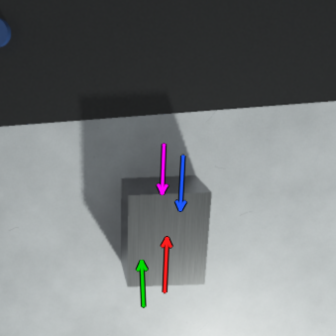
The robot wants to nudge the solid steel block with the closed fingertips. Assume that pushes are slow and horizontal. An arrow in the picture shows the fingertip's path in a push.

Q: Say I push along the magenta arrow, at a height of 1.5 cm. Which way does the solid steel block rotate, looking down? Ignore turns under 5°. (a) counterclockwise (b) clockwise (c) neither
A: c
